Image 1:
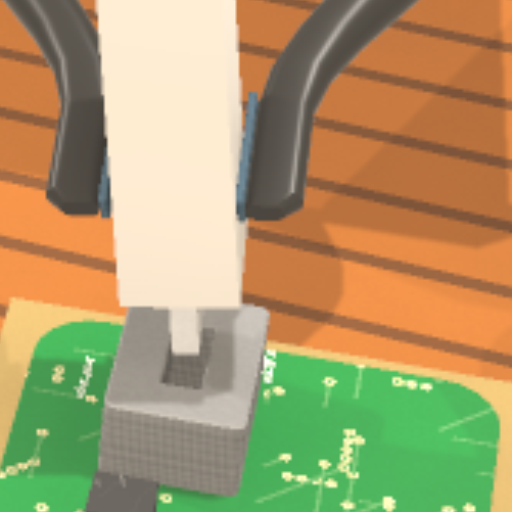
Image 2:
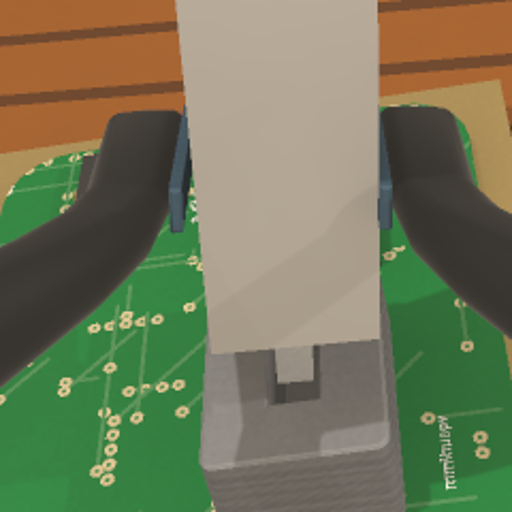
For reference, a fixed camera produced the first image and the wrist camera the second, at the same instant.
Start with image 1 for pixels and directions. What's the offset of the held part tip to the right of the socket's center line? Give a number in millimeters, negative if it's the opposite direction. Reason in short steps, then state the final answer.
Tip at [188, 328], socket at [188, 354]
Gap along the axis ≈ 3.3 mm
Pushed straight in, it lands at [186, 347]
Its miss has a component of 2.3 px to the left
Scale that way ≈ 7.27 px/mm
Offset = 2.3 / 7.27 = 0.3 mm
Answer: -0.3

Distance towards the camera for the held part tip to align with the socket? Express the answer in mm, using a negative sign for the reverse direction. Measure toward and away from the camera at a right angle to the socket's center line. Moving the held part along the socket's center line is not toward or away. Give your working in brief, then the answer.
Image 1: tip at [188, 328], socket at [188, 354]
Image 2: tip at [290, 336], socket at [292, 347]
Let g be the gap along the axis, d the offset away from image 1's camera, and s the offset to the right in image 1
s ≈ -0.3 mm
In image 1 it looks 3.6 mm out along the axis: 0.8 g + 0.6 d = 3.6
In image 2 it looks 1.1 mm out along the axis: 0.68 g - 0.73 d + 0.09 s = 1.1
Solving: g = 3.3 mm, d = 1.6 mm
Answer: +1.6

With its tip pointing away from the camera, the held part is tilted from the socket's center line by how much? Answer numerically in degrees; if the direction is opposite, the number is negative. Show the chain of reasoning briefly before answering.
If it were straight, the held part would be seen about 53° from end-on
It's seen about 55° from end-on
Its rear end leans 55 - 53 = 2° further from the camera, so its tip points nearer to the camera
Answer: -2

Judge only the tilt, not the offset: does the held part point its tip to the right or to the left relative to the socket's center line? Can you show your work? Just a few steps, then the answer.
Tip at [188, 328]
50 mm back along its center line: [168, 17]
If it were straight, that would be at [221, 26]
The difference has a component of 53.8 px to the left
At about 7.59 px/mm, that's 53.8 / 7.59 = 7.1 mm
Its rear end leans asin(7.1 / 50) = 8° that way, so its tip points to the right
Answer: Right

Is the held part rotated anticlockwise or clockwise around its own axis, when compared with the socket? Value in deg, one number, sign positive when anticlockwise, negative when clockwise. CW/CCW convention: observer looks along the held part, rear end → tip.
+4

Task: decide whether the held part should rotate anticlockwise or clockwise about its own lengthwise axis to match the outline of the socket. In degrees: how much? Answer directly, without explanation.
Clockwise, 4 degrees

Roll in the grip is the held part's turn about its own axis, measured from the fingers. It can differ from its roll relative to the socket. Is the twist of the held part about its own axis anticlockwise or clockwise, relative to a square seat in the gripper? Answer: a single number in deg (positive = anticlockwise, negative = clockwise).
+4
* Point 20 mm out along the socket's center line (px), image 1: [201, 237]
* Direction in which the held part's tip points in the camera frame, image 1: [0.12, 0.89, 0.44]
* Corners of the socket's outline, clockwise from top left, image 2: [268, 300], [315, 294], [318, 397], [267, 403]
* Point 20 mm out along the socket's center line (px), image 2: [256, 211]
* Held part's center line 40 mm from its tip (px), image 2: [273, 35]
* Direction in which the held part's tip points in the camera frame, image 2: [0.04, 0.84, 0.55]
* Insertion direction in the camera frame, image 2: [0.18, 0.83, 0.52]
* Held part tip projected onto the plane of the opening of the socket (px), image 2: [296, 357]
